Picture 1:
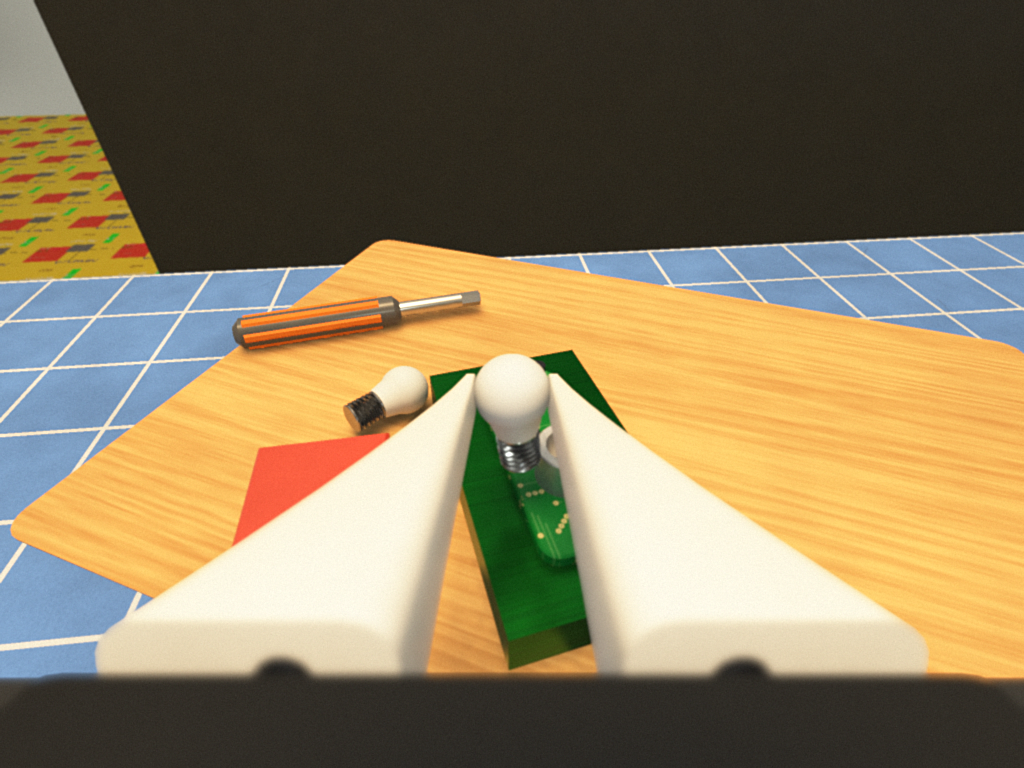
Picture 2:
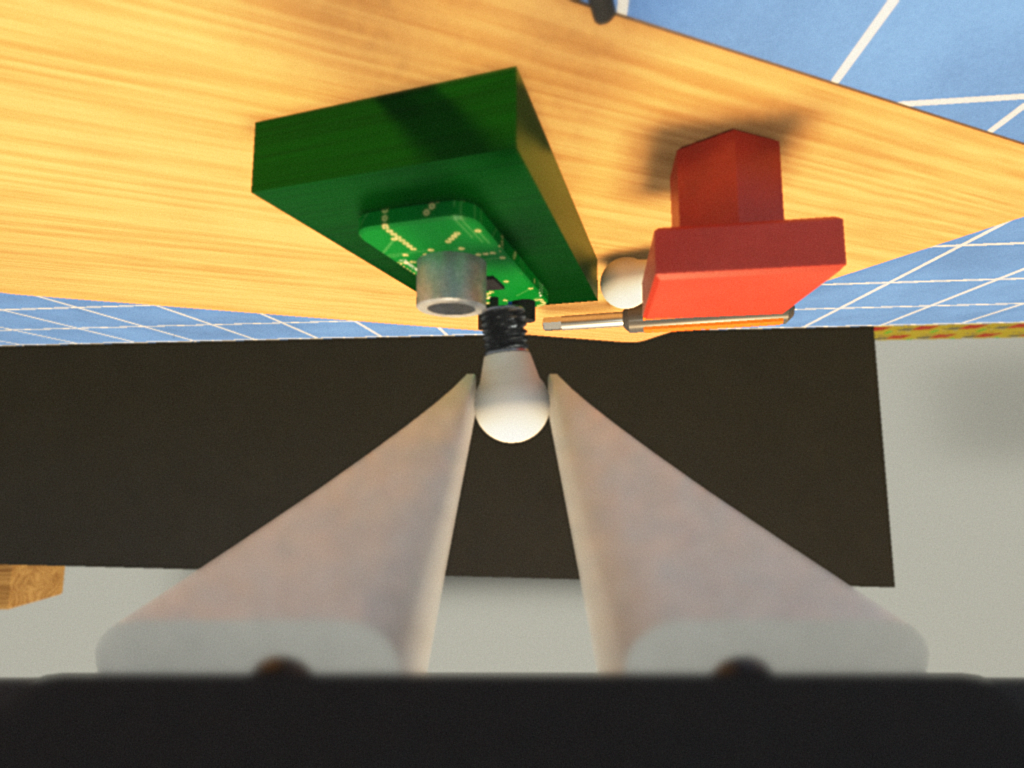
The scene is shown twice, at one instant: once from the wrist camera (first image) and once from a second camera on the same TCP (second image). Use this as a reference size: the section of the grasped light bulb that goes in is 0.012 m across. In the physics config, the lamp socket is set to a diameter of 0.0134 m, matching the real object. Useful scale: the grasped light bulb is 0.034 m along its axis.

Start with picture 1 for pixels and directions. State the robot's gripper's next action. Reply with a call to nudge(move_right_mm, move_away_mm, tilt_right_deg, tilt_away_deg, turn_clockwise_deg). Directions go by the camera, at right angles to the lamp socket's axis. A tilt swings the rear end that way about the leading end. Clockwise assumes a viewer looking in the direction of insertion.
nudge(13.5, 9.0, 6, 1, 0)
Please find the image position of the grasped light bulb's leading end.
(520, 458)
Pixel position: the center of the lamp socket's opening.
(568, 444)
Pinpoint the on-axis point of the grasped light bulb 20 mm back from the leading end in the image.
(513, 405)
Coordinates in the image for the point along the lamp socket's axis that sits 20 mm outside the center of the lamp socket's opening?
(573, 393)
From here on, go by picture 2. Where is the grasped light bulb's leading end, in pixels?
(502, 310)
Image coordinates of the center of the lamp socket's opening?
(451, 309)
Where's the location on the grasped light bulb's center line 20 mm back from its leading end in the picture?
(510, 386)
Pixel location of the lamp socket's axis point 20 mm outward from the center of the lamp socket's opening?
(450, 381)
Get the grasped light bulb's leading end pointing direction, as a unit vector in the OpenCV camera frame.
[-0.10, -0.99, 0.12]
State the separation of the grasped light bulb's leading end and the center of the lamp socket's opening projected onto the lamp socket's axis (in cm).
0.2 cm
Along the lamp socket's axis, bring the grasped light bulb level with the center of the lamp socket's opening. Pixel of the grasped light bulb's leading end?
(502, 301)
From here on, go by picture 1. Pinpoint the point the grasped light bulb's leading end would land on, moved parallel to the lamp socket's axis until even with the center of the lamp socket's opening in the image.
(520, 463)
